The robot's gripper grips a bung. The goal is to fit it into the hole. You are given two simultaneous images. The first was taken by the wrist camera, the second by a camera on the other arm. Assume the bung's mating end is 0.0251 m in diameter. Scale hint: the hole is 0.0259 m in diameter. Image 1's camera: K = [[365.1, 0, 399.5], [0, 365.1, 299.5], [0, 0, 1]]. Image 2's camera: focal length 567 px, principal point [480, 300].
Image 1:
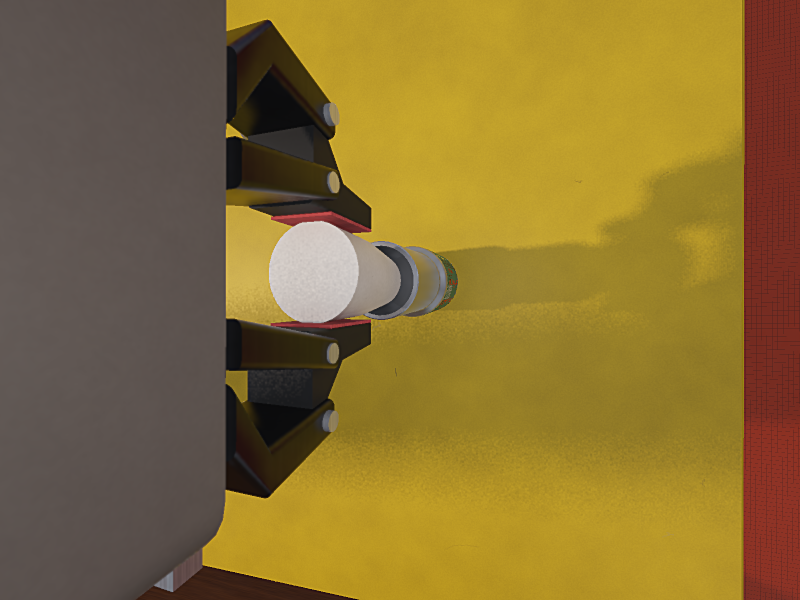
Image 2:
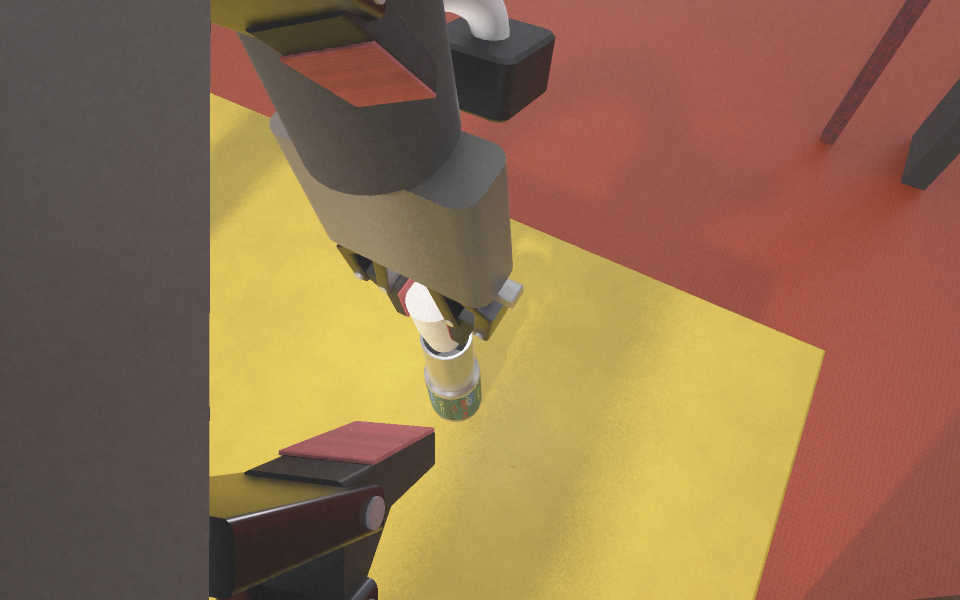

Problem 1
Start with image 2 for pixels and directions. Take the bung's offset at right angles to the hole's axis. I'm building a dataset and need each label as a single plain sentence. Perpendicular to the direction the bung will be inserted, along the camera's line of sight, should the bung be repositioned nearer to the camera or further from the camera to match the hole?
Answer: It should be repositioned further from the camera.

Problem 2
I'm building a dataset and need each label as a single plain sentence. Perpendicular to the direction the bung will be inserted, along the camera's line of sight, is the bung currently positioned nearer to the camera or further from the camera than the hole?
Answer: It is positioned nearer to the camera.

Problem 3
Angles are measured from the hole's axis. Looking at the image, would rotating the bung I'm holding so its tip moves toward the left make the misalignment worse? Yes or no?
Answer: No

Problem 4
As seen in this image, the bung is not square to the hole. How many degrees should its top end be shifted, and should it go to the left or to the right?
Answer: 3.7 degrees, to the right

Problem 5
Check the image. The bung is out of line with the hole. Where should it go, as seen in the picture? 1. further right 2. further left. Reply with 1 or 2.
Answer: 1

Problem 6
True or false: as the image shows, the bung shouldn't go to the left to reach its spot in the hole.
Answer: True
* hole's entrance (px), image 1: [379, 280]
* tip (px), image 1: [376, 280]
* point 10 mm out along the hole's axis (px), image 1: [370, 280]
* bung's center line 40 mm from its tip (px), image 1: [318, 273]
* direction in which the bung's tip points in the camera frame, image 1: [0.32, 0.00, 0.95]
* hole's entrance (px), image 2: [446, 335]
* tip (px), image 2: [444, 336]
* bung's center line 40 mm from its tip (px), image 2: [433, 301]
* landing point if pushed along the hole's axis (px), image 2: [444, 337]
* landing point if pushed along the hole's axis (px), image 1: [377, 280]

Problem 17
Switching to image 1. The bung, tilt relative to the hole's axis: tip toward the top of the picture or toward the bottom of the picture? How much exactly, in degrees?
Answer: down, 2.0°
